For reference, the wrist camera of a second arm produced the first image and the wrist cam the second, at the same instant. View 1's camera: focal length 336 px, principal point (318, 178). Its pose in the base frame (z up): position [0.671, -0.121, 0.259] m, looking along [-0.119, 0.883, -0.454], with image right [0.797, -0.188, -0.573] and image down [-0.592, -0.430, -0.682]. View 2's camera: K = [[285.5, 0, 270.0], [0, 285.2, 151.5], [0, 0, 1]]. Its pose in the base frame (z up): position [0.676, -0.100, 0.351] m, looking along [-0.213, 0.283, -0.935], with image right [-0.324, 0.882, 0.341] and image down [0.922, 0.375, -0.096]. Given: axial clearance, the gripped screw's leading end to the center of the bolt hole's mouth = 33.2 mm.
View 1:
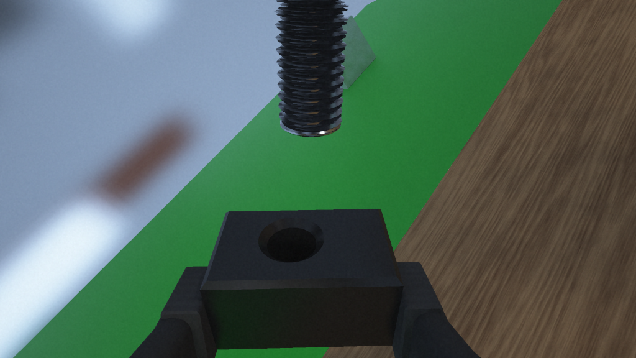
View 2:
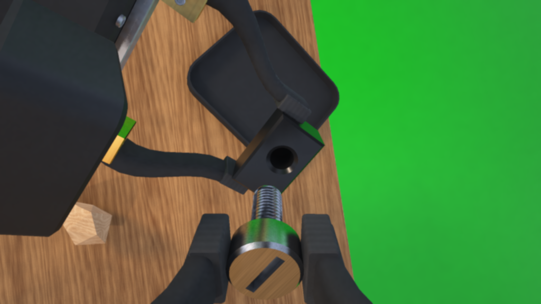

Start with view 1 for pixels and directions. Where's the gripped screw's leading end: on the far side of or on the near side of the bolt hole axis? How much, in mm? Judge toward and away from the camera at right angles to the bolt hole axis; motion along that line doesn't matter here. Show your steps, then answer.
View 1: tip at (310, 124), bolt hole at (291, 238)
View 2: tip at (267, 196), bolt hole at (282, 160)
Let g be the gap along the axis, d the offset away from view 1's camera, and s the offset to the right in view 1
s ≈ 5.2 mm
In view 1 it looks 20.8 mm out along the axis: 0.74 g + 0.67 d - 0.03 s = 20.8
In view 2 it looks -7.4 mm across the axis (right is positive): 0.76 d - 0.64 s = -7.4
Solving: g = 33.2 mm, d = -5.4 mm
=> 5.4 mm to the near side

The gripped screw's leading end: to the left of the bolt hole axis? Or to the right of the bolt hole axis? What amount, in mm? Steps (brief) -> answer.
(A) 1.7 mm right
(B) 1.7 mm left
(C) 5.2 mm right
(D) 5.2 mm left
Tip at (310, 124), bolt hole at (291, 238)
Gap along the axis ≈ 33.2 mm
Pushed straight in, it lands at (312, 252)
Its miss has a component of 20.8 px right
Scale that way ≈ 4.02 px/mm
Offset = 20.8 / 4.02 = 5.2 mm
=> C

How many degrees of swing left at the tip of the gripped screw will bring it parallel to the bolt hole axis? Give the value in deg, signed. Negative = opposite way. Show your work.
Tip at (310, 124)
20 mm back along its center line: (311, 6)
If it were straight, that would be at (308, 6)
The difference has a component of 3.3 px right
At about 6.33 px/mm, that's 3.3 / 6.33 = 0.5 mm
Its back end leans asin(0.5 / 20) = 1° that way, so its tip points left
=> -1
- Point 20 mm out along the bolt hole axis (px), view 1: (287, 171)
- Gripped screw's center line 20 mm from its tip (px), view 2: (266, 228)
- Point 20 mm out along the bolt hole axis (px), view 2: (283, 178)
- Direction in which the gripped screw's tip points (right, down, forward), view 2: [0.01, -0.42, 0.91]
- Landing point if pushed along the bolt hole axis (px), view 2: (268, 162)

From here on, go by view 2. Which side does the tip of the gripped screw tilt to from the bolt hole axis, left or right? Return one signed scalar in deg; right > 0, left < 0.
1
